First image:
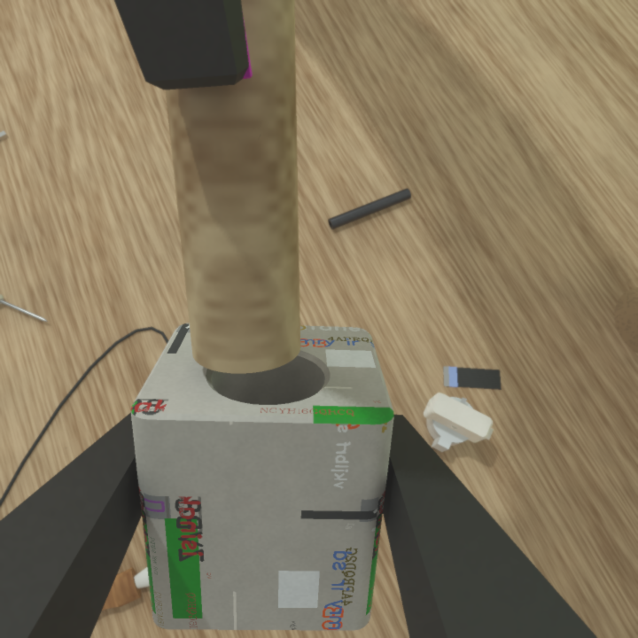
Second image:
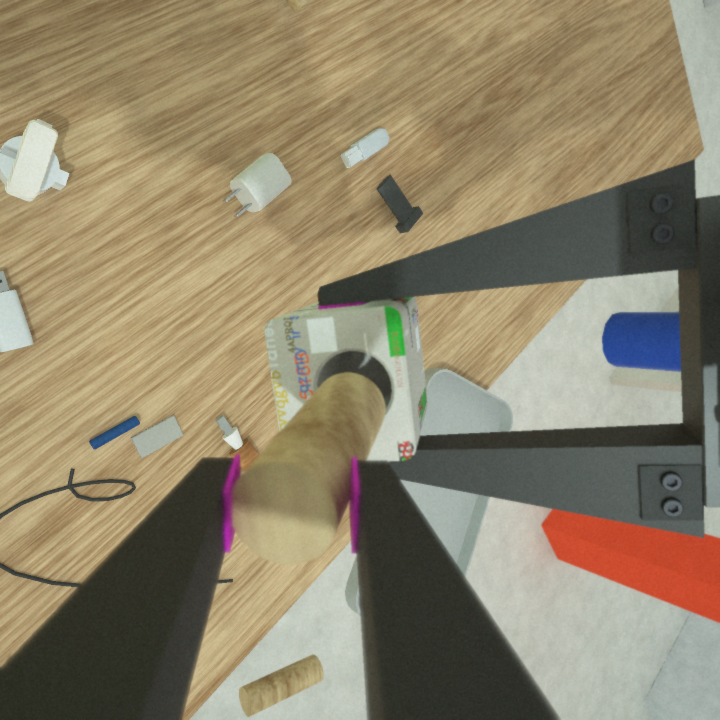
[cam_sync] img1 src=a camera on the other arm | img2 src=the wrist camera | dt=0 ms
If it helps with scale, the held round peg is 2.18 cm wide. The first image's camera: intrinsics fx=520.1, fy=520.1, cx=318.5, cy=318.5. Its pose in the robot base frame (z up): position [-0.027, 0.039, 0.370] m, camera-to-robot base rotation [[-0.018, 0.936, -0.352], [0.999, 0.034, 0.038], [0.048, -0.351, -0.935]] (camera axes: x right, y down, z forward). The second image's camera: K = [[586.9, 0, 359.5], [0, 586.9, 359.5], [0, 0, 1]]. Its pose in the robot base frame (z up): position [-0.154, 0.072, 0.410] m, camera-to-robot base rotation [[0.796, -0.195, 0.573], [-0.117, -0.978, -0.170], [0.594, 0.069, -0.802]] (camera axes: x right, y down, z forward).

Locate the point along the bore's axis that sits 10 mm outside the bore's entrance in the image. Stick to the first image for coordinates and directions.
(269, 327)
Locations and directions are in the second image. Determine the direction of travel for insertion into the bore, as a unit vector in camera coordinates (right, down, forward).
[0.18, -0.19, 0.97]
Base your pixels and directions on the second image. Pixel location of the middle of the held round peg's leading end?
(349, 407)
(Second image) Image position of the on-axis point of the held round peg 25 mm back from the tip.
(330, 437)
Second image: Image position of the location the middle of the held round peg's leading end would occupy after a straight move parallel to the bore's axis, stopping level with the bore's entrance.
(352, 403)
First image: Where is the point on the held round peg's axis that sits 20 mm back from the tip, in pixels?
(241, 252)
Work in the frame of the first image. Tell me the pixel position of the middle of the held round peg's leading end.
(247, 348)
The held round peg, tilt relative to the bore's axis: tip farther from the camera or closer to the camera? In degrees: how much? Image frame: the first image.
1 degree closer
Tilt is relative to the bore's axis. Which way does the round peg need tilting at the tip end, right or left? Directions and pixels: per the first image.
Left
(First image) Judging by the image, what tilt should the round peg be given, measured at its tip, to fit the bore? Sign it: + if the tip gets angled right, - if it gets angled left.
-3°
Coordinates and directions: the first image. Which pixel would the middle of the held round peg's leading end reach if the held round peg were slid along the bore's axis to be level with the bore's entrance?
(247, 369)
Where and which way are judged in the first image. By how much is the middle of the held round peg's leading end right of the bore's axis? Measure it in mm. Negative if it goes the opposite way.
-4.4
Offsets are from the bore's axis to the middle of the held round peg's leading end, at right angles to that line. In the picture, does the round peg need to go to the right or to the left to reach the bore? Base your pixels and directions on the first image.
It needs to go to the right.
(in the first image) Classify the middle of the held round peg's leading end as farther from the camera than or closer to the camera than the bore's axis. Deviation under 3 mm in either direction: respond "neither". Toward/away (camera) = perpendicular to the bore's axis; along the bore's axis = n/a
neither
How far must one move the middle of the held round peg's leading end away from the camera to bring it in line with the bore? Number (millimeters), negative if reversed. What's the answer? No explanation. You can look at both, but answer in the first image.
-1.2
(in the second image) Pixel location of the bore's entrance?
(353, 389)
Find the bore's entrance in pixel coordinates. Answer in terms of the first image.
(268, 372)
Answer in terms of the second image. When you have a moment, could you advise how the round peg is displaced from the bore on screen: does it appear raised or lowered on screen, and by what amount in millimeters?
Lowered, 4.5 mm
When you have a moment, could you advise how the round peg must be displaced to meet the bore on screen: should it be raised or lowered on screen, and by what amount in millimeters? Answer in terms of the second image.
Raised, 4.5 mm
